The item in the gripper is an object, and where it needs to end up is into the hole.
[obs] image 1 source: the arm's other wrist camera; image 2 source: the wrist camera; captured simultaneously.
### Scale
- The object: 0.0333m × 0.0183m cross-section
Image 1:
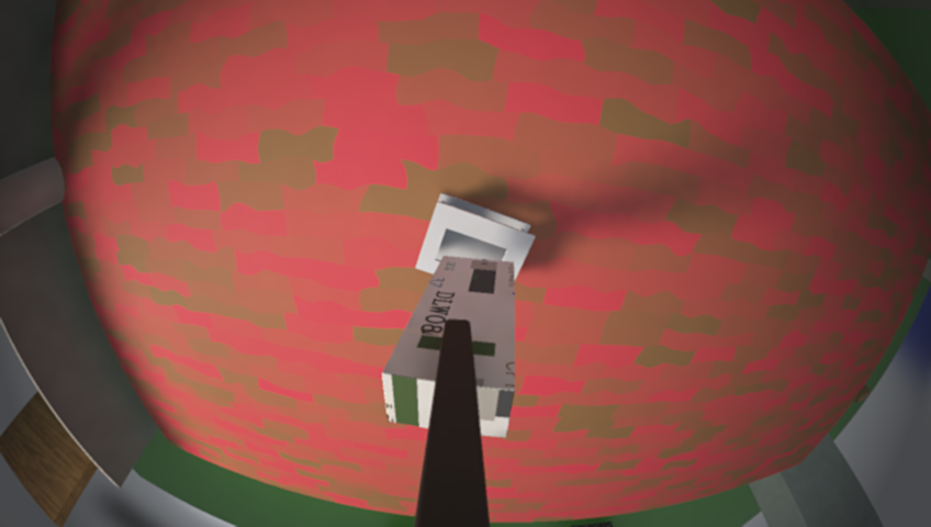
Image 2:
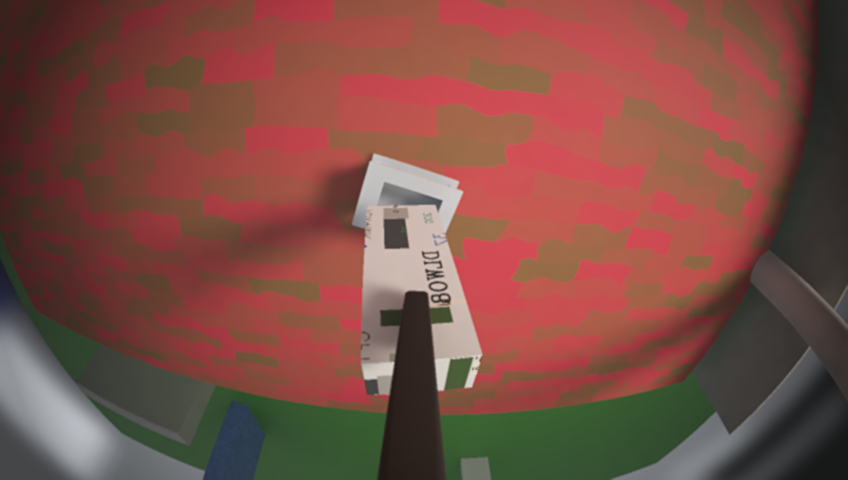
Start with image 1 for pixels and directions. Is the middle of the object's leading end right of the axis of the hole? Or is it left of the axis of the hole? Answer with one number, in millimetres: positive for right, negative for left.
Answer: 3.3

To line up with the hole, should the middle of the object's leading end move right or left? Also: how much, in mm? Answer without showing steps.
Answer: Left, 3.3 mm

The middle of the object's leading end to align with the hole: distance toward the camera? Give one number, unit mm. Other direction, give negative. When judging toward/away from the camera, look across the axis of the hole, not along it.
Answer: 1.3

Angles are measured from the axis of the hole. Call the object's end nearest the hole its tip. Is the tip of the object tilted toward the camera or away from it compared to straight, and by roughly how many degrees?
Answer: Away from the camera, 5°

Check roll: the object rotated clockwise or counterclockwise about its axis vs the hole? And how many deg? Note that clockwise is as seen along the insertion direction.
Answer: Counterclockwise, 17°

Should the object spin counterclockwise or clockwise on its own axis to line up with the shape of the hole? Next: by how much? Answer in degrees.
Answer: Clockwise, 17°

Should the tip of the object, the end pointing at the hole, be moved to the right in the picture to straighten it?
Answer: No
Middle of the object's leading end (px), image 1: (477,276)
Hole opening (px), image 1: (471,254)
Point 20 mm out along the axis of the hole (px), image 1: (470,272)
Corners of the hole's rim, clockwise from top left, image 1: (446,228), (507,249), (494,279), (434,260)
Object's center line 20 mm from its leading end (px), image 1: (473,295)
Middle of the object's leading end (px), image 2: (401,221)
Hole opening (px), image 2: (408,206)
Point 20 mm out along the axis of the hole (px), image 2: (408,221)
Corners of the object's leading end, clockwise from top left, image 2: (367,206), (435,204), (433,235), (368,237)
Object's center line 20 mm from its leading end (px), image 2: (404,244)
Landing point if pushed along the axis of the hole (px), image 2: (402,204)
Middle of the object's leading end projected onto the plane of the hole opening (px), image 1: (477,257)

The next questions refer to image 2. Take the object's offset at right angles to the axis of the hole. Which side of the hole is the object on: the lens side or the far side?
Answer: the lens side
